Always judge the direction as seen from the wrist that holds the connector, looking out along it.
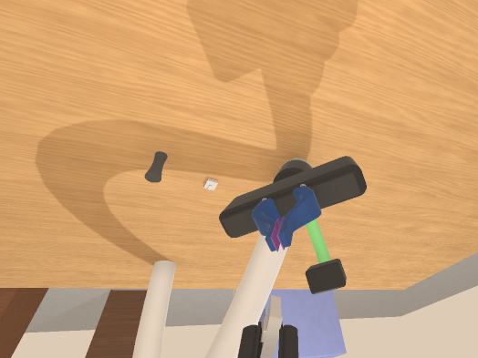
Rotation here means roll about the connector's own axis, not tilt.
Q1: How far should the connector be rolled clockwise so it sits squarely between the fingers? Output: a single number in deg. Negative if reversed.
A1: -12.8

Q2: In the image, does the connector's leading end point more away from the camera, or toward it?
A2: away
